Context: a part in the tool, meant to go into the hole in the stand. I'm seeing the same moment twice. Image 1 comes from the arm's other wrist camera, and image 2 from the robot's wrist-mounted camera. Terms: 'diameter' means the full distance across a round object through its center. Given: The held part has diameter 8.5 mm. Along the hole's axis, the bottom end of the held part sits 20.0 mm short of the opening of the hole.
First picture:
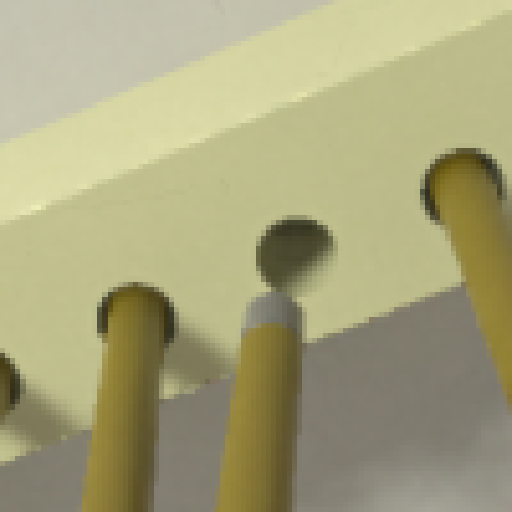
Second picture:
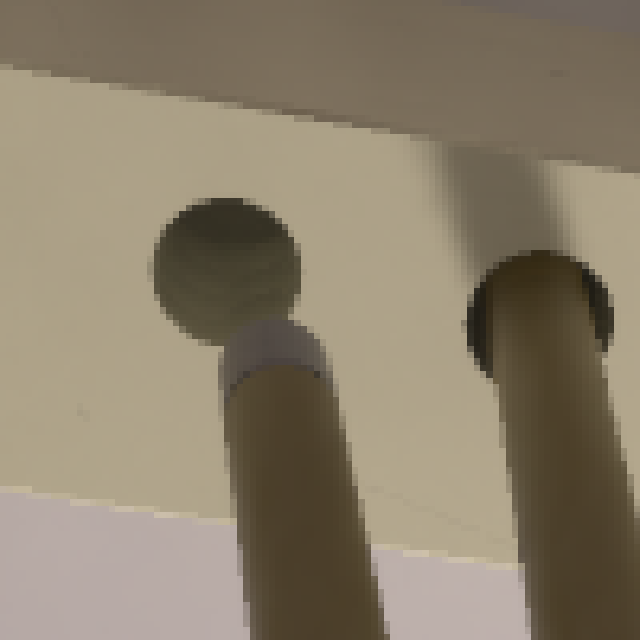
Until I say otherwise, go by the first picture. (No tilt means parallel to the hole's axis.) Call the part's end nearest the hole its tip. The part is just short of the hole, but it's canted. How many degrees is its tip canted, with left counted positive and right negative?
-4°
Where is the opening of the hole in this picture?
(296, 257)
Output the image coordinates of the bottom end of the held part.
(274, 318)
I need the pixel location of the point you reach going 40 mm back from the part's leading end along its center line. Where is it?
(260, 458)
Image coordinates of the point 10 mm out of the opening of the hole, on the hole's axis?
(299, 281)
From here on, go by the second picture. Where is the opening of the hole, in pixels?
(226, 273)
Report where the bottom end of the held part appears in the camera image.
(273, 368)
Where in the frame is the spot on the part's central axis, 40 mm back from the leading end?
(311, 595)
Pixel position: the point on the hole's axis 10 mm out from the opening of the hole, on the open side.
(223, 314)
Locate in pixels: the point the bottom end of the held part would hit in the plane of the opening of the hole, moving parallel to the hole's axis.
(277, 283)
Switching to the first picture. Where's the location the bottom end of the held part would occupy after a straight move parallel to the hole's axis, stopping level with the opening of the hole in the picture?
(270, 266)
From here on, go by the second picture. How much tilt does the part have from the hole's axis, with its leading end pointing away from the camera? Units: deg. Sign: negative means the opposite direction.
0
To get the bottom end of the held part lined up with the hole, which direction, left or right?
left
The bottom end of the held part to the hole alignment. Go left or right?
left
